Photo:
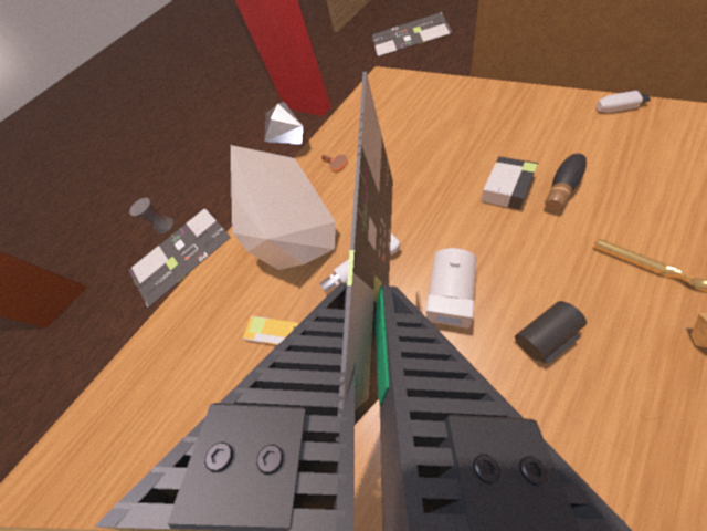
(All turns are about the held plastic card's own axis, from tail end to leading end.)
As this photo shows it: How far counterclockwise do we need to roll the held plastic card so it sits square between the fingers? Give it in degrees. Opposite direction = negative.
-18
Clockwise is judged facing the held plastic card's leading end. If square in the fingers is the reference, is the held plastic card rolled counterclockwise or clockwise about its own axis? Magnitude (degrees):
clockwise, 18°
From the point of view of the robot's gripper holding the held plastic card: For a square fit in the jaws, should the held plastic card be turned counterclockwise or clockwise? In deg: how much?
clockwise, 18°
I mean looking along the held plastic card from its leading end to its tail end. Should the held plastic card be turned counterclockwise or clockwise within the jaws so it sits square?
counterclockwise
